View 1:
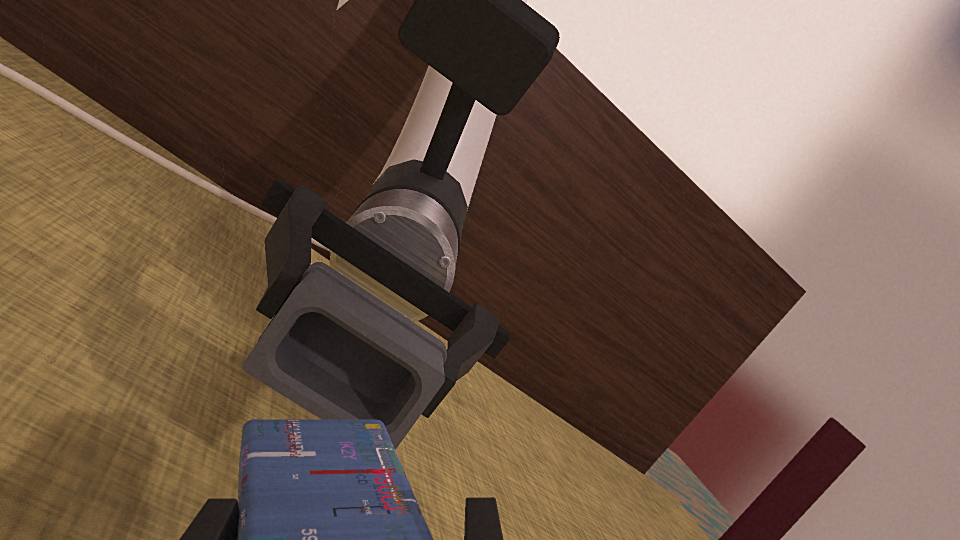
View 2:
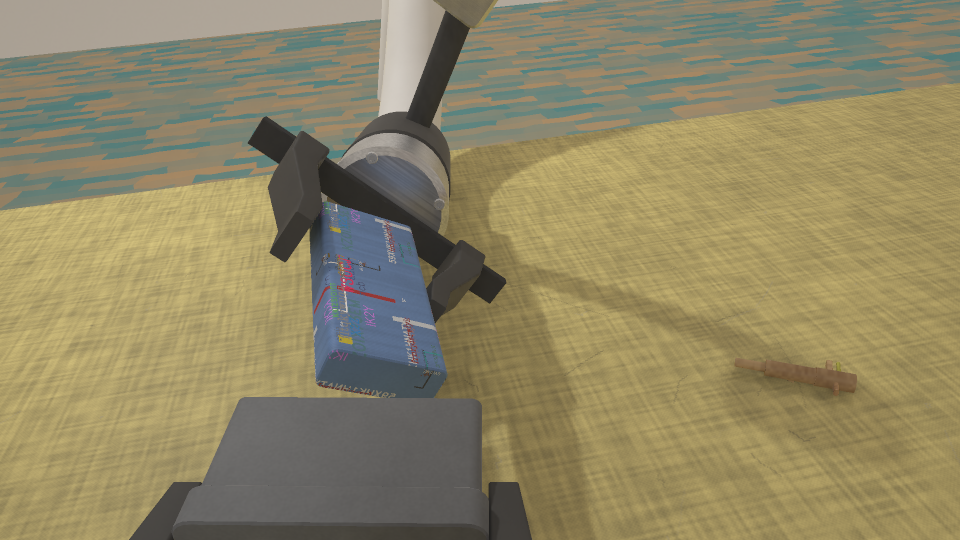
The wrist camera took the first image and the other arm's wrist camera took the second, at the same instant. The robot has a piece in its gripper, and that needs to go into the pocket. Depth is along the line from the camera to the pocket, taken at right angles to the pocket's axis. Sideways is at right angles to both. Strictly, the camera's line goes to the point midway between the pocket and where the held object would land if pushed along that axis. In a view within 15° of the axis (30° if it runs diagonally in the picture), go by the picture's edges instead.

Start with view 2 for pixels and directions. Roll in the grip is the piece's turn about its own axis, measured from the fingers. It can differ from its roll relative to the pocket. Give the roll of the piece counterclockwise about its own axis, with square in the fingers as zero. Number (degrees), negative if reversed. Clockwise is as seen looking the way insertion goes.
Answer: -10

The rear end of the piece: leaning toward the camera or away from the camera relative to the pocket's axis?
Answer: Toward

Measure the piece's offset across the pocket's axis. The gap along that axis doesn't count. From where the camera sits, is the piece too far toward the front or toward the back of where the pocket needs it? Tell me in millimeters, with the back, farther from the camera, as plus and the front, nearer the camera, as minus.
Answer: +9.0 mm

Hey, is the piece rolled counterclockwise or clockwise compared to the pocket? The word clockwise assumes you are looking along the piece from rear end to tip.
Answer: Counterclockwise

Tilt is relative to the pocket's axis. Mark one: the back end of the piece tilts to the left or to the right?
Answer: left

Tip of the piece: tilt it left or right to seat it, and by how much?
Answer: Left by 14°
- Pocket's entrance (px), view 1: (345, 372)
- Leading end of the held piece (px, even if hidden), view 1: (314, 445)
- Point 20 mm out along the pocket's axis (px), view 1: (336, 396)
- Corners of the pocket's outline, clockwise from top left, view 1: (305, 305), (423, 381), (383, 437), (265, 363)
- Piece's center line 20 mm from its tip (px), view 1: (322, 487)
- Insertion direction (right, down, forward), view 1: [-0.09, -0.16, 0.98]
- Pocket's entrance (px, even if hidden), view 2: (365, 449)
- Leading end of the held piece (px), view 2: (383, 379)
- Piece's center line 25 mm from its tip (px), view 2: (374, 318)
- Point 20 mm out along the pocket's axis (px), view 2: (378, 387)
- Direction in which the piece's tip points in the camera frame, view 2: [0.22, 0.60, -0.77]
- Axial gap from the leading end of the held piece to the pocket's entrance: 0.0325 m
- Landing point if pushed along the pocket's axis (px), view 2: (364, 476)
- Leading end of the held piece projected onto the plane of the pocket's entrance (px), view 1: (331, 399)

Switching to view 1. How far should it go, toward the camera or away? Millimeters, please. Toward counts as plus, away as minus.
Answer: +9.0 mm

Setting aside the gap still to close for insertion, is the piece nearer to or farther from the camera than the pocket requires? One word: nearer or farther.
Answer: farther
